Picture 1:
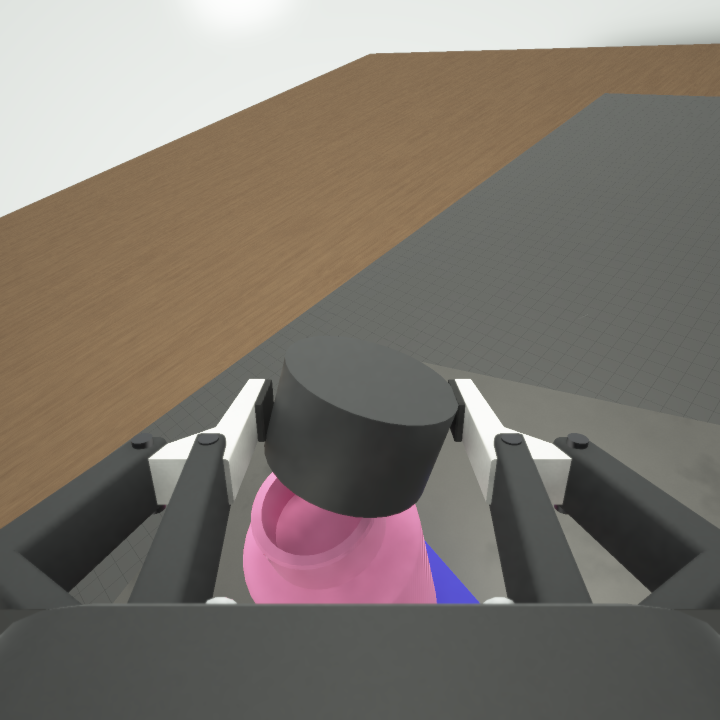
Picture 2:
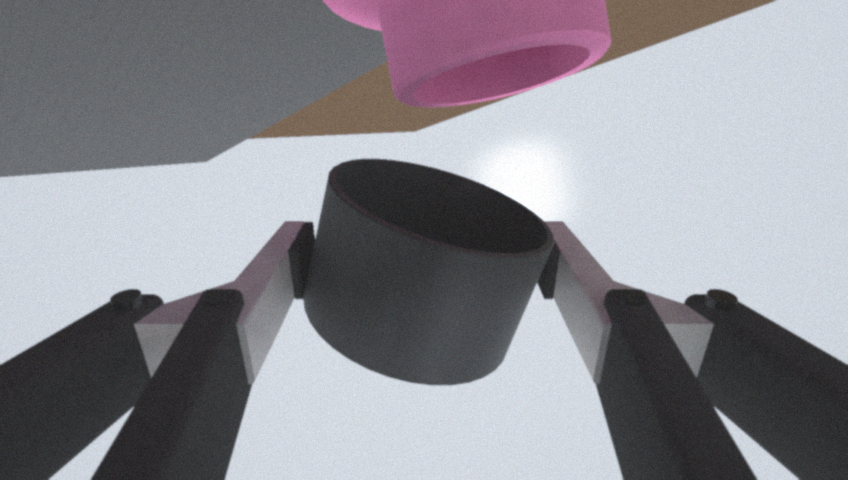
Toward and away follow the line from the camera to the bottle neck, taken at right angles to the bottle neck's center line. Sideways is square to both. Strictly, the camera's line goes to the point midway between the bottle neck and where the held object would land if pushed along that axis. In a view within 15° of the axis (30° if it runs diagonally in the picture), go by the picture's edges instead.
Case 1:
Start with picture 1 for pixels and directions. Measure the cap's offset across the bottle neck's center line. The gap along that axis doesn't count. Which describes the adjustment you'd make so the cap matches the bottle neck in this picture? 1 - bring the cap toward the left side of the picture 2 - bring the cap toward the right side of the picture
1
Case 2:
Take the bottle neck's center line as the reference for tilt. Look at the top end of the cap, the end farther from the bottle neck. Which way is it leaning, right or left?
Right
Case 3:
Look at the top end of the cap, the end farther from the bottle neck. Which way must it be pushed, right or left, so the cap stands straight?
Left
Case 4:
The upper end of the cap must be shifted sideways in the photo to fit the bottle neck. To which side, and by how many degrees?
Left, 32°
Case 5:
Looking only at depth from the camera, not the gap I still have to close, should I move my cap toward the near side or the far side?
Toward the far side.
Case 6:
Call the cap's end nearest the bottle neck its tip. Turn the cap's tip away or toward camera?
away
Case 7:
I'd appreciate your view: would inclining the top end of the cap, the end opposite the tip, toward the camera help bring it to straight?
Yes
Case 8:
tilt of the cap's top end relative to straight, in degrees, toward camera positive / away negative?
-9°
